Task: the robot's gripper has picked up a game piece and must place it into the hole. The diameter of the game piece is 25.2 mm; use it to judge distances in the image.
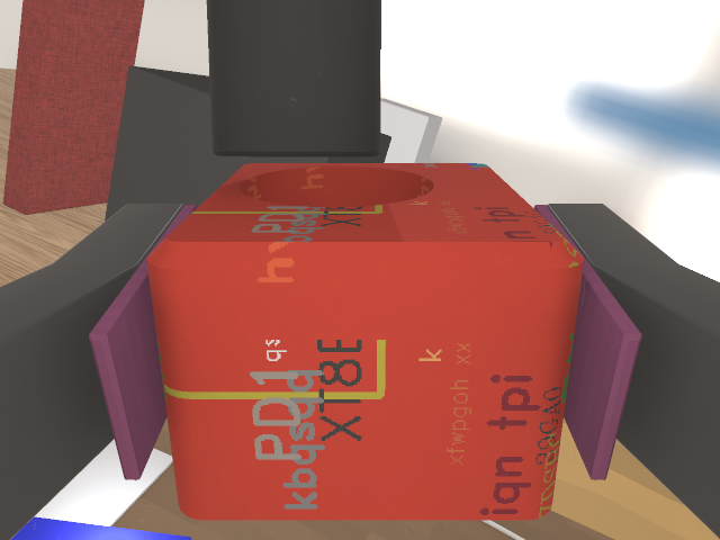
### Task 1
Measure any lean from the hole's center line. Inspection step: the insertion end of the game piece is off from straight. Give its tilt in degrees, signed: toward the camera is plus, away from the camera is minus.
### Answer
10°
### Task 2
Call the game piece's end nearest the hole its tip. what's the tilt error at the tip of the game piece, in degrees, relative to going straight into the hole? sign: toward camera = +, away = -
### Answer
+10°
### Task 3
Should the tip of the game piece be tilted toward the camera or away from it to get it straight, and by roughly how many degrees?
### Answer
Away from the camera, 10°
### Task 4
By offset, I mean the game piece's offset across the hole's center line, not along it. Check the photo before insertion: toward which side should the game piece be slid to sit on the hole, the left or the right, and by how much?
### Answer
The right, 6.0 mm
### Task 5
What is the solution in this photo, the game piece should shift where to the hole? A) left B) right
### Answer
B
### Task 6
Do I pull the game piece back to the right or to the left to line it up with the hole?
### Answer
right
